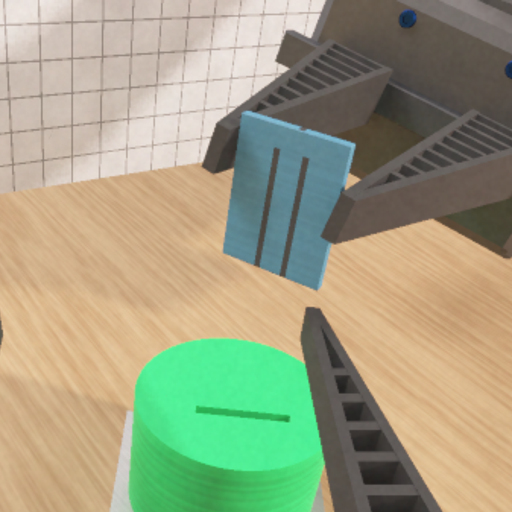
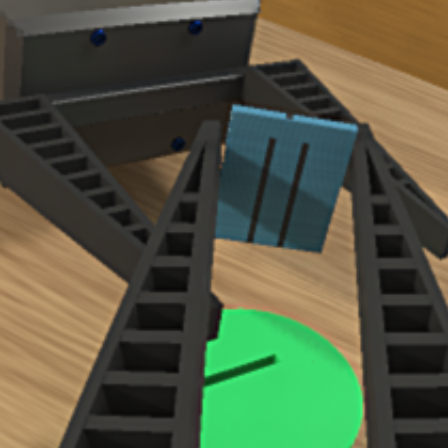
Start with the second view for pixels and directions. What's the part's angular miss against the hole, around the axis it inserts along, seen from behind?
31 degrees clockwise
